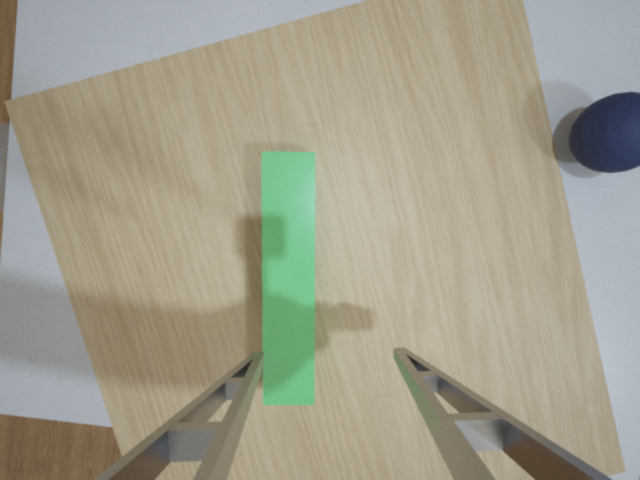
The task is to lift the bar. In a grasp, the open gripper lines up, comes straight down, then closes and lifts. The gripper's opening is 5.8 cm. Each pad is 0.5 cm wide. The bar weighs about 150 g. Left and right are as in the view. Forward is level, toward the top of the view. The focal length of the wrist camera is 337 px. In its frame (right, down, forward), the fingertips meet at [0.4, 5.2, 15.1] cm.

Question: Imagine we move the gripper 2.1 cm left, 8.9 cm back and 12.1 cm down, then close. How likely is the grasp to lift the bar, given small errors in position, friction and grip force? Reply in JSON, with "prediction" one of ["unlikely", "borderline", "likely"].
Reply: {"prediction": "borderline"}

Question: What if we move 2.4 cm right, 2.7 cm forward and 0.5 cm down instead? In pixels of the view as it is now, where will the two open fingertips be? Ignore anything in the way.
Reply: [318, 295] and [444, 291]

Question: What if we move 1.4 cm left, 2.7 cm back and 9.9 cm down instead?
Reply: [267, 337] and [344, 334]
